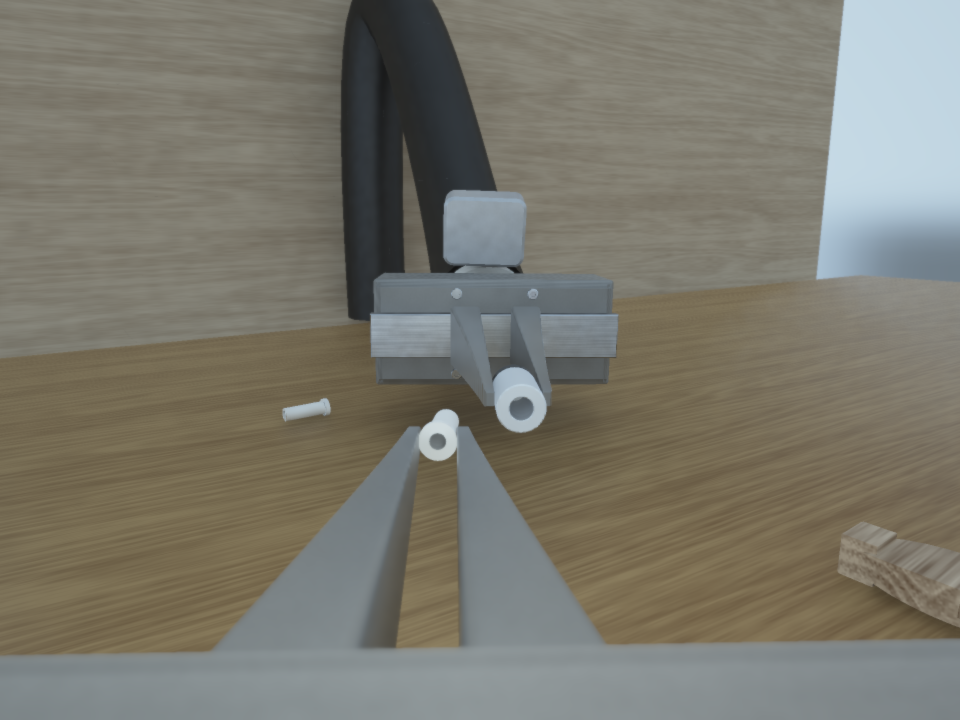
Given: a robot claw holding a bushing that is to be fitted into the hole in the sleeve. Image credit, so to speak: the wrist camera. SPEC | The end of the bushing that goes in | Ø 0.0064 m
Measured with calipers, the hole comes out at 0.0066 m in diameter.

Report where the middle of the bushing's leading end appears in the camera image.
[446, 421]
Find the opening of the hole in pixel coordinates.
[521, 409]
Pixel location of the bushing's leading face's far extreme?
[448, 433]
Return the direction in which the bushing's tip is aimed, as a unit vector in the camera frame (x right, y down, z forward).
[0.03, -0.10, 0.99]
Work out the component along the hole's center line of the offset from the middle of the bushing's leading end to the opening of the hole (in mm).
11.3 mm
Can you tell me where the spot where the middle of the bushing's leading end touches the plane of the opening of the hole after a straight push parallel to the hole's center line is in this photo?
[446, 409]
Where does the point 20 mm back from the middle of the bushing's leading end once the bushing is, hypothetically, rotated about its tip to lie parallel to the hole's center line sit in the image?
[445, 448]
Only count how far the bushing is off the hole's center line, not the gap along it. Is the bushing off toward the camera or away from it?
toward
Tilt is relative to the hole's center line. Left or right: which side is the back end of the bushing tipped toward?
Left
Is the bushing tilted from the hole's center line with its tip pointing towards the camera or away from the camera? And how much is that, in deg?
Away, 7°
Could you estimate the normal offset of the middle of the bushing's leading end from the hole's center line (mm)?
20.2 mm
